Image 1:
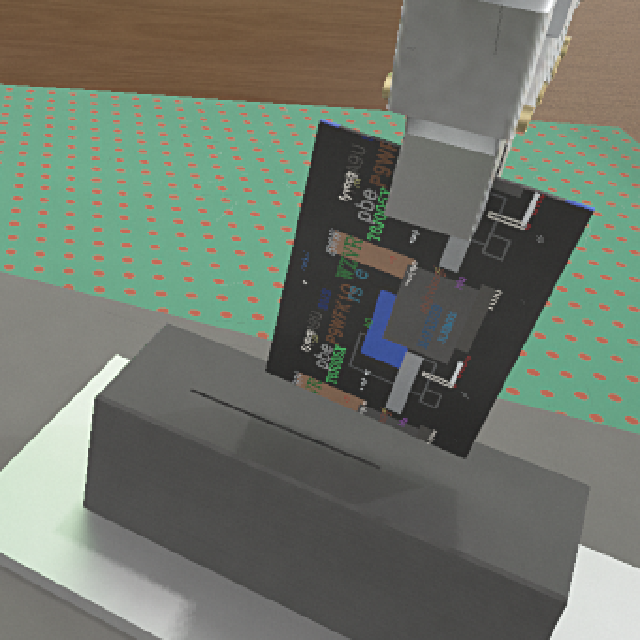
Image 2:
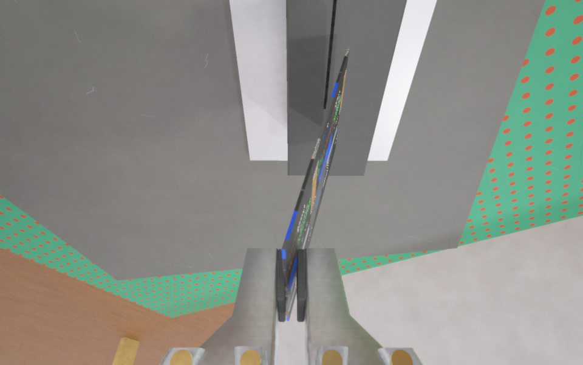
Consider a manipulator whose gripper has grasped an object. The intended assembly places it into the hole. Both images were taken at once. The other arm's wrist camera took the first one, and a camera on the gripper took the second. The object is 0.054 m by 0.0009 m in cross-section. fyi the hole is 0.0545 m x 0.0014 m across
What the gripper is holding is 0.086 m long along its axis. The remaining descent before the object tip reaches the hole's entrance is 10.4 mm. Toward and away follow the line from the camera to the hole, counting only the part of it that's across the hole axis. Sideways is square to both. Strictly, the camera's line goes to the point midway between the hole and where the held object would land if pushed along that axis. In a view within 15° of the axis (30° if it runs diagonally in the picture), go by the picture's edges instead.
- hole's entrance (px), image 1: (281, 427)
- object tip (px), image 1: (361, 412)
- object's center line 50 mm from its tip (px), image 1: (407, 284)
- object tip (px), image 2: (340, 106)
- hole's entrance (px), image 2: (329, 54)
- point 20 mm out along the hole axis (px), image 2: (334, 80)
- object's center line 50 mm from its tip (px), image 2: (314, 194)
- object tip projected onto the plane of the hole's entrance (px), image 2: (338, 92)
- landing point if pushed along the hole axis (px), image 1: (352, 442)
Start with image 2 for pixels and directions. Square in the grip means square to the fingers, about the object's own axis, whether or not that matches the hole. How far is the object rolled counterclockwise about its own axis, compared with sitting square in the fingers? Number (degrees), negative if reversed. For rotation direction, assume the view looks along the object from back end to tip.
+1
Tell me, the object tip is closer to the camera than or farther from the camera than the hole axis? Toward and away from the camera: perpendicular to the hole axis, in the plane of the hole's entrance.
farther
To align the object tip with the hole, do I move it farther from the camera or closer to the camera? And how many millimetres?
closer, 19.0 mm
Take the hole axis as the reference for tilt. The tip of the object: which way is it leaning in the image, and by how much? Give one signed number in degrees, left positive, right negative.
-16°
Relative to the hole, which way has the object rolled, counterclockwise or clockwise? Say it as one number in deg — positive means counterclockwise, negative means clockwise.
0
